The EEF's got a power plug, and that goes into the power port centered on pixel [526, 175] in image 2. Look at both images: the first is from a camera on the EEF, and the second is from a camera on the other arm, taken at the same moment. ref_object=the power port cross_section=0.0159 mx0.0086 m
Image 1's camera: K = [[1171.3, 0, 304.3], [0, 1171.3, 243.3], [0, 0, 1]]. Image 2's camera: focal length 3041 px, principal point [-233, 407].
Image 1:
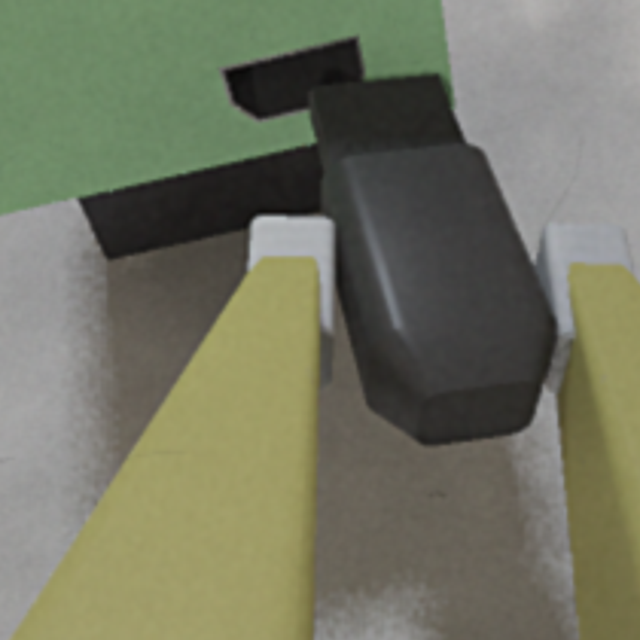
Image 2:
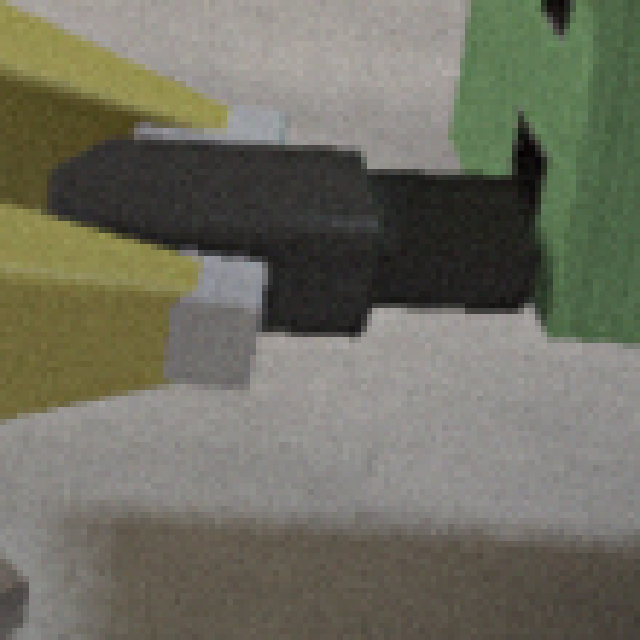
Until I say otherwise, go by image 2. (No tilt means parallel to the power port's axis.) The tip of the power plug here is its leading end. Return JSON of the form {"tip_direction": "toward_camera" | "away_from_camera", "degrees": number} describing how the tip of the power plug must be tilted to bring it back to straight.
{"tip_direction": "toward_camera", "degrees": 3}
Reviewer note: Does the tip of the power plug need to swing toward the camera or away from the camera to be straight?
The tip needs to swing 3° toward the camera.
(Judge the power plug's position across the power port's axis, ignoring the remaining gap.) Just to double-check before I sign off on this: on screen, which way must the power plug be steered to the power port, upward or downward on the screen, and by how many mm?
Upward, 7.4 mm
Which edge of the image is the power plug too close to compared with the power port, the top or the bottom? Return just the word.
bottom
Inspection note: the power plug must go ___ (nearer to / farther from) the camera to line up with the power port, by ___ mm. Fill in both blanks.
Farther from, 6.2 mm
